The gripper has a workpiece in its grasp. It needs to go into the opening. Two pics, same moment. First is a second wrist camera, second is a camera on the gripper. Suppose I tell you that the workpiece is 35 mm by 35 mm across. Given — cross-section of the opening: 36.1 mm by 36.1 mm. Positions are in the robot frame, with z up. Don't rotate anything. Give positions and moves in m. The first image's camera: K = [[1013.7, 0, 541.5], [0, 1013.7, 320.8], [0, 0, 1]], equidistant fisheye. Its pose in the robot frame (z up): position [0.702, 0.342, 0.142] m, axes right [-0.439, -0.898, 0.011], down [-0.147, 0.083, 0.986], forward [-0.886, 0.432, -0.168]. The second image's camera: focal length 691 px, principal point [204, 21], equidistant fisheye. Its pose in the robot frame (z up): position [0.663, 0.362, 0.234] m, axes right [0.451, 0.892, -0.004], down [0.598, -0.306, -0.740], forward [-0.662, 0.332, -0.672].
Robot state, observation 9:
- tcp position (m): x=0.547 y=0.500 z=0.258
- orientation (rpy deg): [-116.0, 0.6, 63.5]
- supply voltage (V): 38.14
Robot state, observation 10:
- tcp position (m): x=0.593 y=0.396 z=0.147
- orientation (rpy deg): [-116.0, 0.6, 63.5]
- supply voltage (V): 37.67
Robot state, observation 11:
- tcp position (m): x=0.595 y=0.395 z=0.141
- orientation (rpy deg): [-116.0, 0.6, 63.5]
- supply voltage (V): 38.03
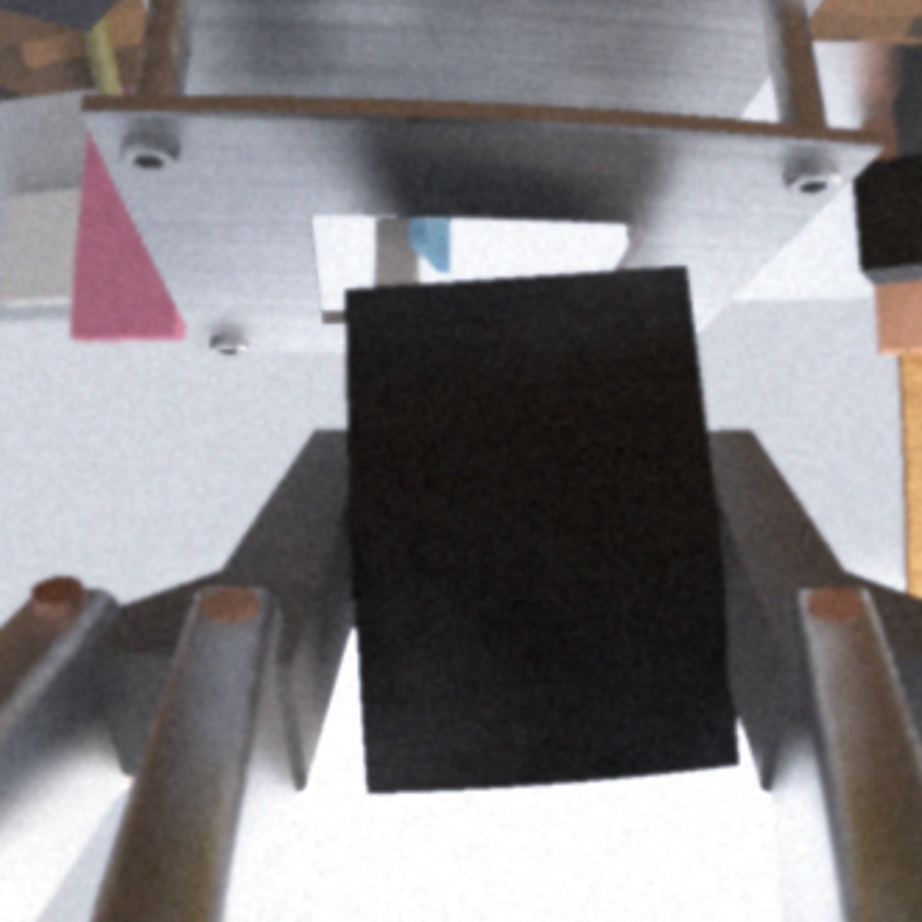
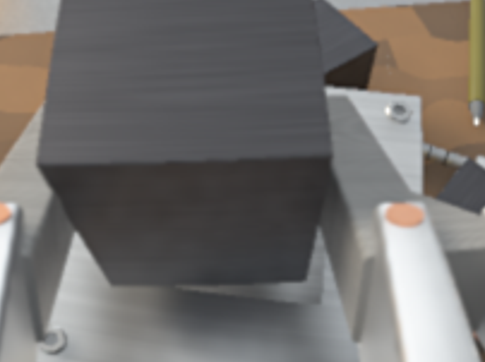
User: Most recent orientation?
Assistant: [-116.0, 0.6, 63.5]
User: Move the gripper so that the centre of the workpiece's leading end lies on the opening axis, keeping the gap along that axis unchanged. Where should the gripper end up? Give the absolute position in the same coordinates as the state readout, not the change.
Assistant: x=0.597 y=0.401 z=0.141
